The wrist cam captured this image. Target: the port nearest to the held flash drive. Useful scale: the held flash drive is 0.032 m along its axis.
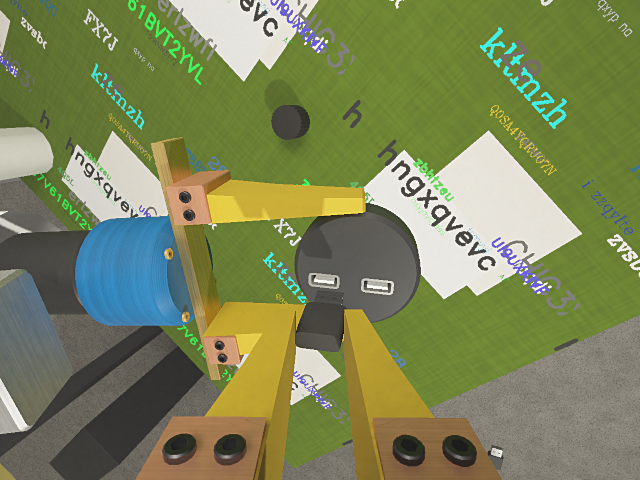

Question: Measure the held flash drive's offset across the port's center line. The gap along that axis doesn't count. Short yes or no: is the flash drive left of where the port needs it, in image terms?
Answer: No
